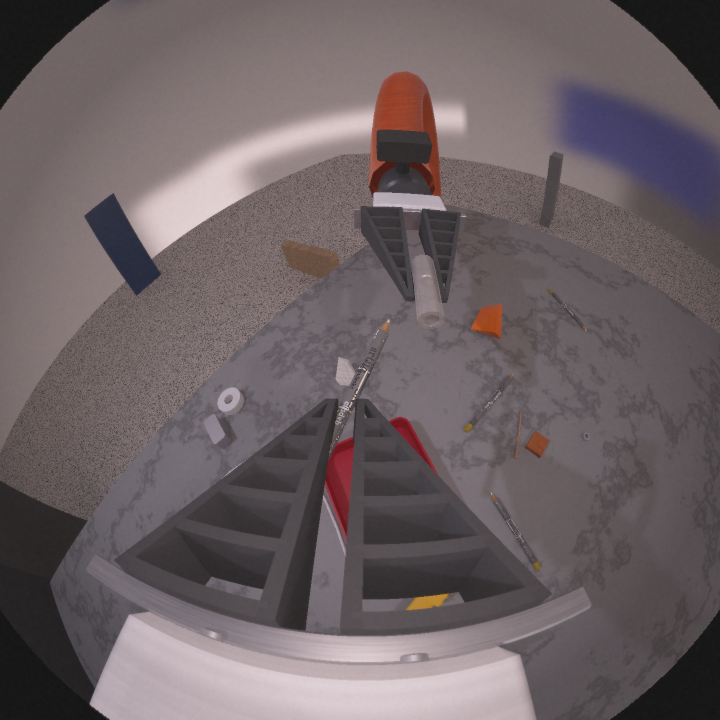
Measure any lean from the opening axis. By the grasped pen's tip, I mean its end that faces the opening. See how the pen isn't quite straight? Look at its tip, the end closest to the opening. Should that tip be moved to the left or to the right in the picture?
Left
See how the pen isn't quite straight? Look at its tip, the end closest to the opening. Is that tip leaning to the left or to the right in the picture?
Right
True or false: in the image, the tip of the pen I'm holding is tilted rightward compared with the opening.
True
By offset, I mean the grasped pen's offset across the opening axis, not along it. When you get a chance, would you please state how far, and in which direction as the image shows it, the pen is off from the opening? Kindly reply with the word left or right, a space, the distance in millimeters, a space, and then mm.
left 24.9 mm
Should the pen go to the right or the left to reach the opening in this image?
The right
